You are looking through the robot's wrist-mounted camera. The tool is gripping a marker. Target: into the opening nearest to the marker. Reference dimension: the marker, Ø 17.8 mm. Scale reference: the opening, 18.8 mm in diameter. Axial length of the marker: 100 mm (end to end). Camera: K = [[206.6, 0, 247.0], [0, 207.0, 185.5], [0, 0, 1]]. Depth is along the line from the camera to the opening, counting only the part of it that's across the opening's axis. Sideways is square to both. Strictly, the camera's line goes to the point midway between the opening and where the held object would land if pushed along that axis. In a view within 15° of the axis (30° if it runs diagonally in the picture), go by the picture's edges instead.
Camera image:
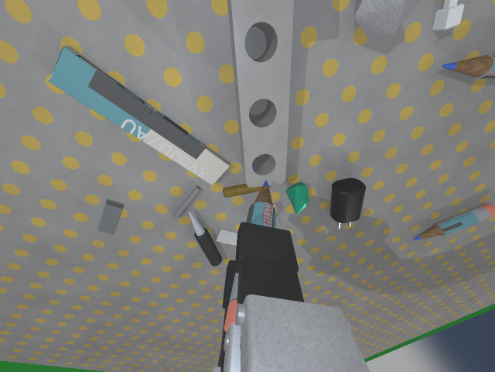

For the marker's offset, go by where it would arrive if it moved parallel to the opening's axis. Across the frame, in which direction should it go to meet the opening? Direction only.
right

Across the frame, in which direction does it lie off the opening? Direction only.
left

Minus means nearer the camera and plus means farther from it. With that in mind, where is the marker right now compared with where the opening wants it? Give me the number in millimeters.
+8 mm

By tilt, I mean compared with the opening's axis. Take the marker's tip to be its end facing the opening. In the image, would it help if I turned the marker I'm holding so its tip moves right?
No

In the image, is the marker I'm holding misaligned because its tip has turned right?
Yes
